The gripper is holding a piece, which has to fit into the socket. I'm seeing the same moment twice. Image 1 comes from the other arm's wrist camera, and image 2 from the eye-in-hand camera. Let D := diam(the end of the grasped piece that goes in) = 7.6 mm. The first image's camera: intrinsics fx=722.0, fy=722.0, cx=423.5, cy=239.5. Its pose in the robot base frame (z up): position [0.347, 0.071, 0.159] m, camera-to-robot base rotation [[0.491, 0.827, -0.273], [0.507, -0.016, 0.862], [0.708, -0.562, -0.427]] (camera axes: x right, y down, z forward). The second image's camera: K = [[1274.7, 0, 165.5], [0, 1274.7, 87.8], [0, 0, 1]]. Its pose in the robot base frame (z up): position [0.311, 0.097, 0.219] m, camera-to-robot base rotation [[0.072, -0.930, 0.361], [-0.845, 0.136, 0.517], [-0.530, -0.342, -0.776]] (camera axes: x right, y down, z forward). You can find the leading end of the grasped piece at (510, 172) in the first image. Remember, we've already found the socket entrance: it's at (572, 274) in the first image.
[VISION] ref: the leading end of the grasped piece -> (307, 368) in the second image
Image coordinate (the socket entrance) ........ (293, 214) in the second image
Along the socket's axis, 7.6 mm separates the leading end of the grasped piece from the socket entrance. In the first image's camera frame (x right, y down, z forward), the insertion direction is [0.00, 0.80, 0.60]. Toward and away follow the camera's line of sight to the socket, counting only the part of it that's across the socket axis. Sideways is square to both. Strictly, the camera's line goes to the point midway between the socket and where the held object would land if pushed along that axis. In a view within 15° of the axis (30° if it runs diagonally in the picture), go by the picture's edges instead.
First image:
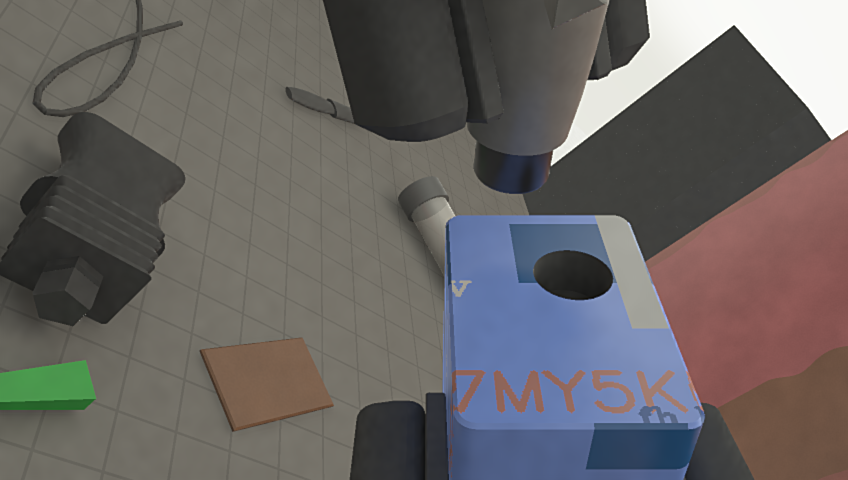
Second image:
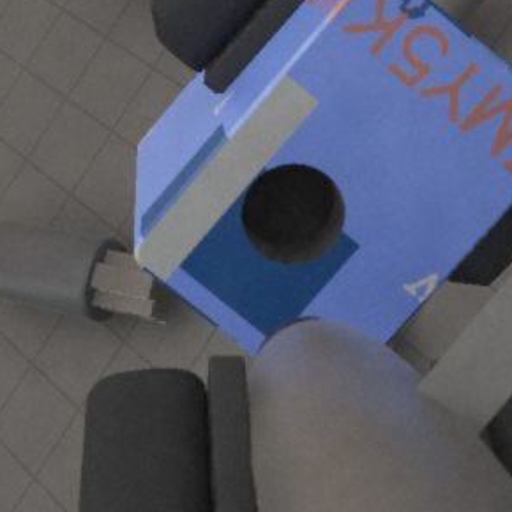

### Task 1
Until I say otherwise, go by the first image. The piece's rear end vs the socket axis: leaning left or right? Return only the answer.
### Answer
Right
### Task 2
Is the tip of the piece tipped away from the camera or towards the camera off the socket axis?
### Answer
Away
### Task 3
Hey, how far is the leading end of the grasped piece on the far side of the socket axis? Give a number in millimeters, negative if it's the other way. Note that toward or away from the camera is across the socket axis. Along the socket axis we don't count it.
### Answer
6
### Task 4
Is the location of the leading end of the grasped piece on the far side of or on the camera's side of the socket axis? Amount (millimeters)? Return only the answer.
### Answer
6 mm to the far side
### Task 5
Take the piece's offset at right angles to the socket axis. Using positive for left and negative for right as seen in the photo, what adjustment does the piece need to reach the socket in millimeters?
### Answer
-7 mm
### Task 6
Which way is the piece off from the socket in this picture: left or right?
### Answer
left
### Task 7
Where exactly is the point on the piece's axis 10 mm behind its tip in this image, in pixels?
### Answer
(523, 83)
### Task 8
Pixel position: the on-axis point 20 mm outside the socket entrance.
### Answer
(602, 86)
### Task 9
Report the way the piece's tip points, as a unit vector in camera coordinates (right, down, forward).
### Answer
[-0.04, 0.75, 0.67]
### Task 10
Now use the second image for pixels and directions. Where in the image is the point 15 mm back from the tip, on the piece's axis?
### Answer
(346, 440)
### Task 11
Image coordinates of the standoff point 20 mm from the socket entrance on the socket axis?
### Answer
(331, 299)
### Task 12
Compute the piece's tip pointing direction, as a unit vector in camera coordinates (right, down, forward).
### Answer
[-0.04, -0.06, 1.00]
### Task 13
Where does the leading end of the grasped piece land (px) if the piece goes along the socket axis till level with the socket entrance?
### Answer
(294, 330)
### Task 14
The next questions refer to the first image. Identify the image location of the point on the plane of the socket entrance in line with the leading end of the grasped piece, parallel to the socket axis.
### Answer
(505, 233)
